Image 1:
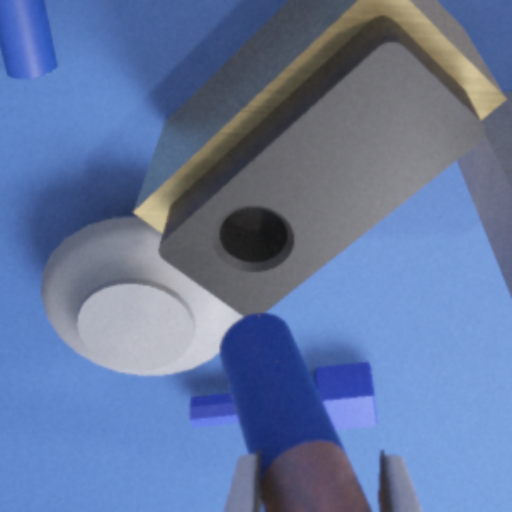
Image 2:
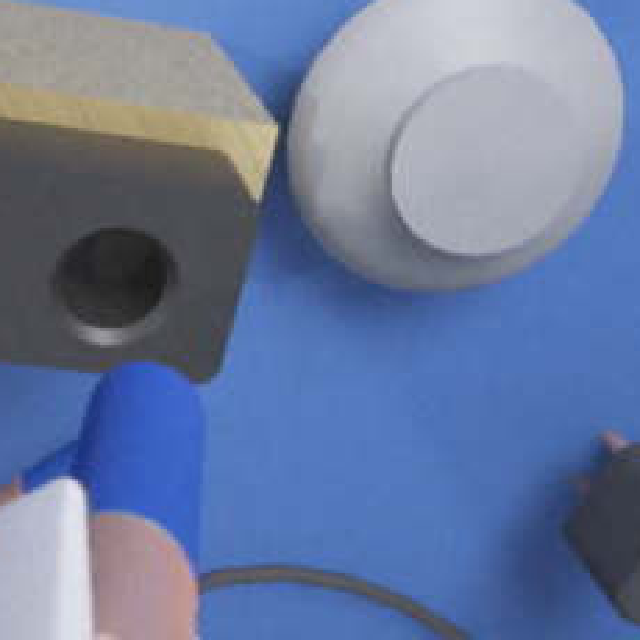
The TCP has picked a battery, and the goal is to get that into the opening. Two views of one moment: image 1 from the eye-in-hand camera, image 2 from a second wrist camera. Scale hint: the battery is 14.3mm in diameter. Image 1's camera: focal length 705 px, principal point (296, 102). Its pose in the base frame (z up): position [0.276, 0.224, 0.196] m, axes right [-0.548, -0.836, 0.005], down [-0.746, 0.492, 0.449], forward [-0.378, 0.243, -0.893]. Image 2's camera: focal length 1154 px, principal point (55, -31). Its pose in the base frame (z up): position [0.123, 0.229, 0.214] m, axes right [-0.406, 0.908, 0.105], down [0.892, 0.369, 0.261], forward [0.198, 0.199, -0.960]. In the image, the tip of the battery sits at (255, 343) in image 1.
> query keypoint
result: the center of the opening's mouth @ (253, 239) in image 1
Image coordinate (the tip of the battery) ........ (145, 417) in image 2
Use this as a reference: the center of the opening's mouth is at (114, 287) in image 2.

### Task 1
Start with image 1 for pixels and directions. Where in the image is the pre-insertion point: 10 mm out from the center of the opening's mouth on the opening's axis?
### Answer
(251, 268)

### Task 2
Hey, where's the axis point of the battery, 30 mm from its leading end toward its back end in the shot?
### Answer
(300, 465)

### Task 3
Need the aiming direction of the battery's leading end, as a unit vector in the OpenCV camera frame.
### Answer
[-0.28, -0.32, 0.91]

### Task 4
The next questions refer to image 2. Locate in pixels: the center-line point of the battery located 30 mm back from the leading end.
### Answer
(120, 569)

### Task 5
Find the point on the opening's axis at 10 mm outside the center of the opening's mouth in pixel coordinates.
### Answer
(125, 324)

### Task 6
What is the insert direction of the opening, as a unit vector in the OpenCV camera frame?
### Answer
[-0.10, -0.26, 0.96]

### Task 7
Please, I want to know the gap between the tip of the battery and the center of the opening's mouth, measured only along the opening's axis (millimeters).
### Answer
32 mm

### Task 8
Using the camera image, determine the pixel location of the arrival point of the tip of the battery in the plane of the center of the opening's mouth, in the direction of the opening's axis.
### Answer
(106, 278)

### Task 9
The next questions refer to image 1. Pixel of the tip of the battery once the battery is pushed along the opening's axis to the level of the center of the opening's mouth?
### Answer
(261, 238)

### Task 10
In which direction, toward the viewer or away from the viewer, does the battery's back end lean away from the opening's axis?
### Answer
toward

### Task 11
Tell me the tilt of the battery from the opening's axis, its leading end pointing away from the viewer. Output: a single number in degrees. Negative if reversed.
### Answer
+9

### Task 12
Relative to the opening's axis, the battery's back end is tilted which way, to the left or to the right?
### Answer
right

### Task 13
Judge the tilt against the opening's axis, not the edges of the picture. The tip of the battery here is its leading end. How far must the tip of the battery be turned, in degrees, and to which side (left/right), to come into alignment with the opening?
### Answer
16 degrees, right

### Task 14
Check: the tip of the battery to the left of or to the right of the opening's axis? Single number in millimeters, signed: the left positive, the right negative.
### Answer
-2

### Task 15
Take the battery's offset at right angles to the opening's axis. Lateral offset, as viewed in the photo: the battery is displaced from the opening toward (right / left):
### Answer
Right
